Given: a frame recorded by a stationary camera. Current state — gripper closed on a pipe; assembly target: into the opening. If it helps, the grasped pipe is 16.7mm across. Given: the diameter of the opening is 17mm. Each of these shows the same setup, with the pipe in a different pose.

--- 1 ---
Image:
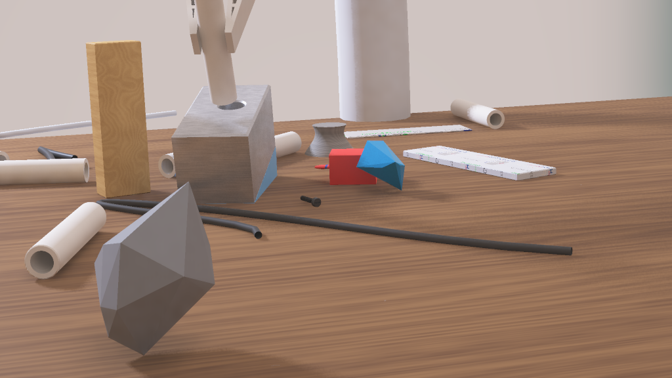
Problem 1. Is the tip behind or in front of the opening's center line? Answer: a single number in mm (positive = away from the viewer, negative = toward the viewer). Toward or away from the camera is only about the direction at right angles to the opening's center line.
-15.2

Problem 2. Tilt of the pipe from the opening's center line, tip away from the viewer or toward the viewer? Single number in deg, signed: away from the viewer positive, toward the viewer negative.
13
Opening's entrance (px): (231, 104)
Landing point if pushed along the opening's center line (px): (225, 113)

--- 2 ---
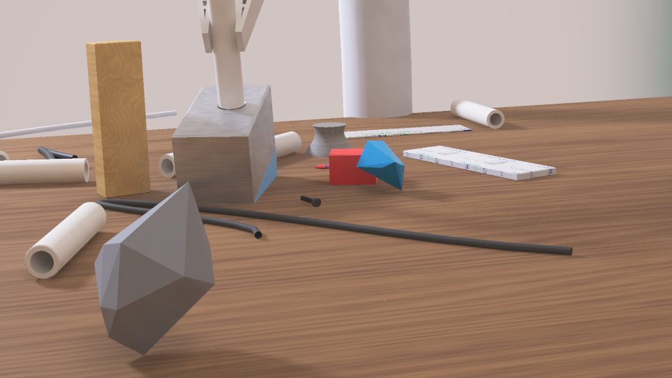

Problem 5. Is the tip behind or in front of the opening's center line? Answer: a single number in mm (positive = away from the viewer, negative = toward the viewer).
0.0

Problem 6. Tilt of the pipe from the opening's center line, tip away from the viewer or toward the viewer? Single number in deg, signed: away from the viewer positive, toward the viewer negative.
0
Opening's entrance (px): (231, 104)
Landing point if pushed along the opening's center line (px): (231, 104)

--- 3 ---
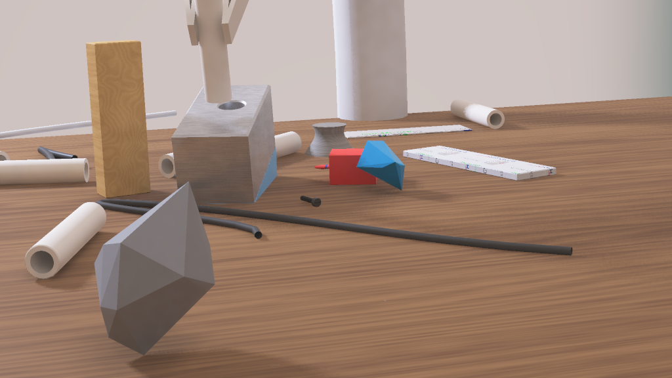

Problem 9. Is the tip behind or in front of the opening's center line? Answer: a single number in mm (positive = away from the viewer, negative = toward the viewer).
-15.9

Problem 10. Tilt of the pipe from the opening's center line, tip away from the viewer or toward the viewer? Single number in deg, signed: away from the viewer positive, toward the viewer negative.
0
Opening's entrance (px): (231, 104)
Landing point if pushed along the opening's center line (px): (220, 114)

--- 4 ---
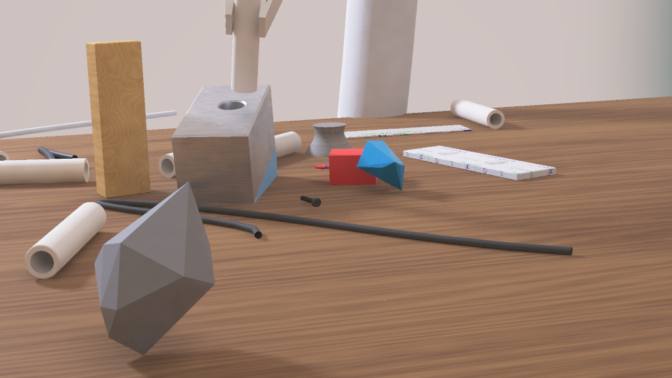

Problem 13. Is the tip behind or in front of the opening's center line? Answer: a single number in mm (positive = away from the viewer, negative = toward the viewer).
1.9
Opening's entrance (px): (231, 104)
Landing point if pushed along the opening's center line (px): (245, 102)
